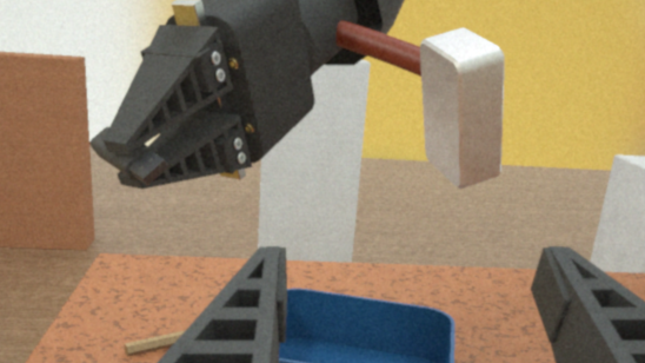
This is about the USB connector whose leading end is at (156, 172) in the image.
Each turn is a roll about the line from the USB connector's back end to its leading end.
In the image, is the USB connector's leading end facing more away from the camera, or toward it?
Toward
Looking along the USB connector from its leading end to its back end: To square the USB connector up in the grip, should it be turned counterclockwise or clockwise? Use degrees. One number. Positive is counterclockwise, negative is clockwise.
-15
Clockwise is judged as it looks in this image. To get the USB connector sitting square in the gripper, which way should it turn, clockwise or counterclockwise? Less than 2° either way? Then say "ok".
Clockwise
